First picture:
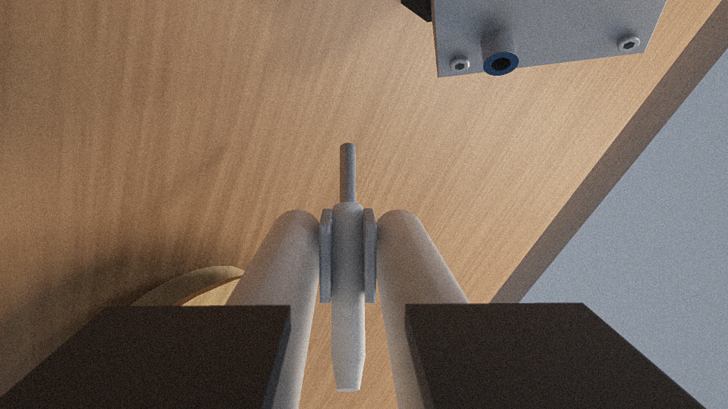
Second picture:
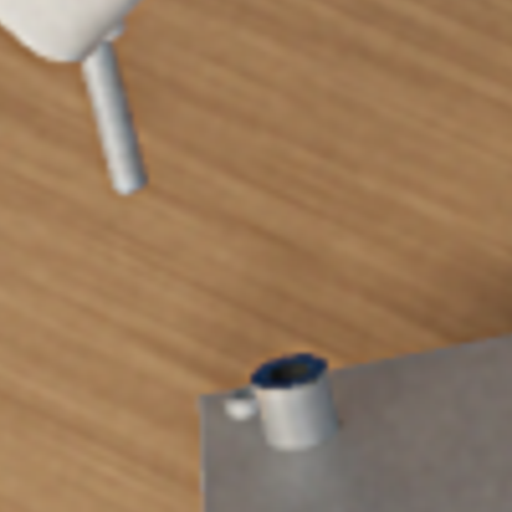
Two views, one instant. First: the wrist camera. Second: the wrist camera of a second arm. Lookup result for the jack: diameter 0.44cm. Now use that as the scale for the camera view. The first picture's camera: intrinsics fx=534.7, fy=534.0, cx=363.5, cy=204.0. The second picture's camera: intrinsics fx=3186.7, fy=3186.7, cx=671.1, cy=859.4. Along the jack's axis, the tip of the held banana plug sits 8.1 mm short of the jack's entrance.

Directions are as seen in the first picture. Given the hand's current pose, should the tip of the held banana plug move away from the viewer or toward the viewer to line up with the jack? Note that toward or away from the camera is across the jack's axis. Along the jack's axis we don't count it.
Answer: Toward

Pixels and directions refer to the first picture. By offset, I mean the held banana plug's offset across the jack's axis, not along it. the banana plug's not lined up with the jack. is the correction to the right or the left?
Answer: to the right

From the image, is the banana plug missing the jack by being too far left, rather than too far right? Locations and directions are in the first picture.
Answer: Yes

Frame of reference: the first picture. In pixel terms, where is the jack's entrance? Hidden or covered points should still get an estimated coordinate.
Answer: [500, 64]

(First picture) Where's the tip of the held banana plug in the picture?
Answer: [347, 145]

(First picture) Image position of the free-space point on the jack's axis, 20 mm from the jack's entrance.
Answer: [513, 137]

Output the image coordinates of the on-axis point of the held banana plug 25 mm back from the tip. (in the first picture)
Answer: [347, 235]

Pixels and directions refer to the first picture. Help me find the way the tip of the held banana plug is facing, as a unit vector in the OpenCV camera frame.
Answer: [-0.02, -0.90, 0.44]

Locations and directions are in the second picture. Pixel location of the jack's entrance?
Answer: [288, 371]

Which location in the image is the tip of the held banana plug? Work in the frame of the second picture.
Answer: [132, 188]

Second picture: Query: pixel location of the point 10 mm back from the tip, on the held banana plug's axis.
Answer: [110, 103]

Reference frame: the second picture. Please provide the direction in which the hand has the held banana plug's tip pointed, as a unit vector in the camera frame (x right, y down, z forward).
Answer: [0.15, 0.82, 0.55]

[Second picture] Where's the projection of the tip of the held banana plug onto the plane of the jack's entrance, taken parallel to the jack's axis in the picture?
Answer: [149, 256]

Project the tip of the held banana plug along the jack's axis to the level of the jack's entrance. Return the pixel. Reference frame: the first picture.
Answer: [347, 119]
